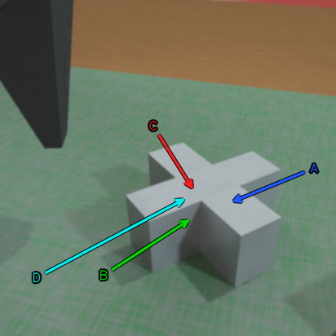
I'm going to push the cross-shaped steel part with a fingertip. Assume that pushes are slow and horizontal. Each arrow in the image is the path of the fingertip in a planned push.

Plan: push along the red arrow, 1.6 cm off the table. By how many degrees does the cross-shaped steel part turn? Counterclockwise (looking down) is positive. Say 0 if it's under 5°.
0
